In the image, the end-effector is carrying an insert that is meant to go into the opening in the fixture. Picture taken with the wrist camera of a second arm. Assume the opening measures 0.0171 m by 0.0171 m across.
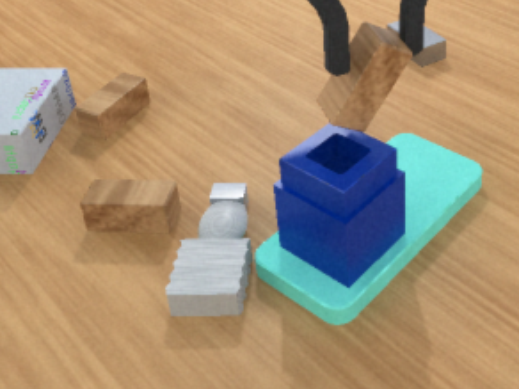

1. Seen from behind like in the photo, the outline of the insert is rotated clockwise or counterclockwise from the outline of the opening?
clockwise
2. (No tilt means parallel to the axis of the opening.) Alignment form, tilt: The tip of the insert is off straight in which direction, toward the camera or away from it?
The tip is off straight by 8° toward the camera.
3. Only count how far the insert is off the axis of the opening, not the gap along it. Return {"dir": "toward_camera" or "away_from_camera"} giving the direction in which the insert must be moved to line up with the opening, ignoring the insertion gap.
{"dir": "toward_camera"}
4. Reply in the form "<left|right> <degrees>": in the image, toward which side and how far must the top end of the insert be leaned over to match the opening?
left 31
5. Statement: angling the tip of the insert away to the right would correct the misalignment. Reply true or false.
true
